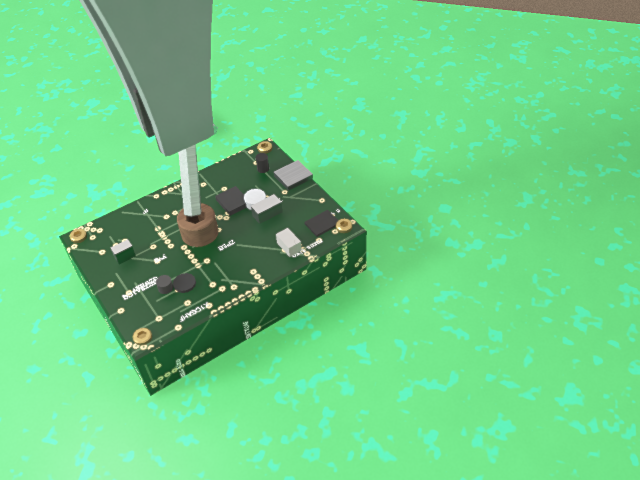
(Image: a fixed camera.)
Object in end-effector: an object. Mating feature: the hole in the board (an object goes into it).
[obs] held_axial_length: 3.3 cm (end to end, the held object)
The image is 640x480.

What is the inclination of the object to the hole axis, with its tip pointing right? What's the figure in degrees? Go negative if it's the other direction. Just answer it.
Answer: -8.9

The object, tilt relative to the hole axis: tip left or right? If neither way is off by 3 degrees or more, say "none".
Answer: Left

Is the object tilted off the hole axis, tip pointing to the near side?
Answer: Yes
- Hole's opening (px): [195, 215]
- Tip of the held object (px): [193, 214]
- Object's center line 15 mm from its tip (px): [189, 170]
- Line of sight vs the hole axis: 45.3 degrees
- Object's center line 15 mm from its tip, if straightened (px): [184, 181]
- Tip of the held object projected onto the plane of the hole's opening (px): [193, 217]
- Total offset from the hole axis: 0.7 mm
